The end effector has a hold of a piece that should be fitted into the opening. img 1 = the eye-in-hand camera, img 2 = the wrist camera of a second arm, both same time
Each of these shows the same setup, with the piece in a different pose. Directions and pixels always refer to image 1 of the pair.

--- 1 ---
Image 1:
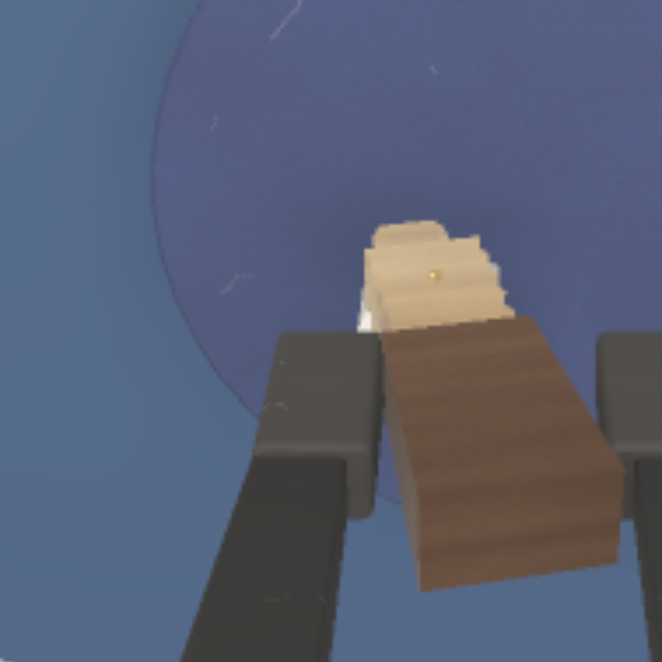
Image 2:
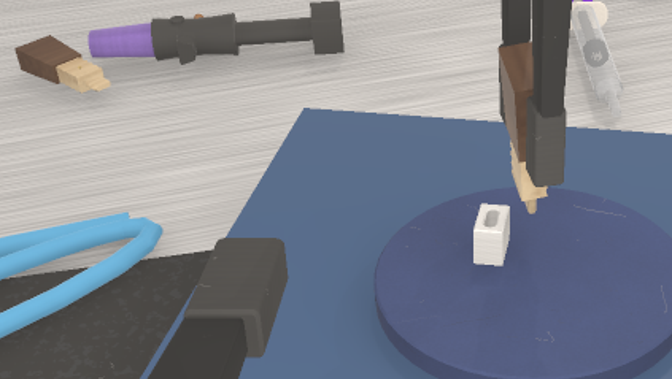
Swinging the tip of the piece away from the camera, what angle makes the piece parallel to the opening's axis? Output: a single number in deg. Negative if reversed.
4
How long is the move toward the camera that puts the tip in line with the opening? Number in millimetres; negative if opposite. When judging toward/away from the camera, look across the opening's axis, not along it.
-11
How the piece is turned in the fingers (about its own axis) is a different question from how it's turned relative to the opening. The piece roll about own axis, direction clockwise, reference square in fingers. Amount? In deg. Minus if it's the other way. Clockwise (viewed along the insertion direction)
1
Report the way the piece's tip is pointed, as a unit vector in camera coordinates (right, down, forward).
[-0.23, -0.58, 0.78]

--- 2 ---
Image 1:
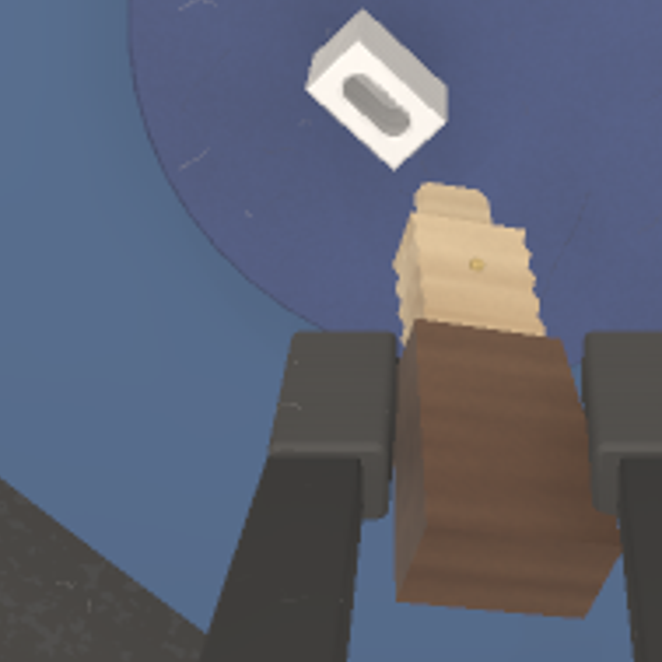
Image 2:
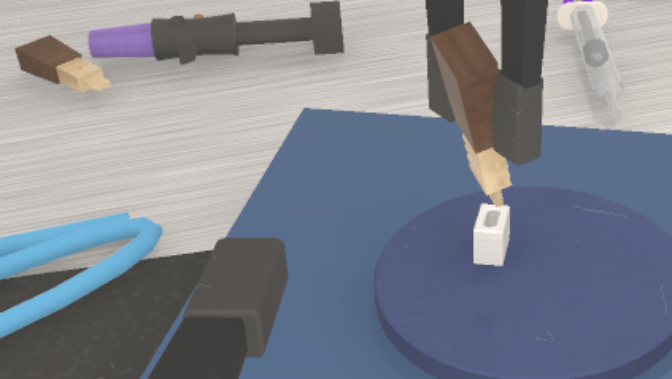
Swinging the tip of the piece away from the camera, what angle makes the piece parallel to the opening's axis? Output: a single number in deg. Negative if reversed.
14
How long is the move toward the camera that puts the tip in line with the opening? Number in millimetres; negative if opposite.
4
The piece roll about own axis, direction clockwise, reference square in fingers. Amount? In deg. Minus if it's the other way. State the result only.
17
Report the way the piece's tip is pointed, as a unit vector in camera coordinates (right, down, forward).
[-0.11, -0.73, 0.68]
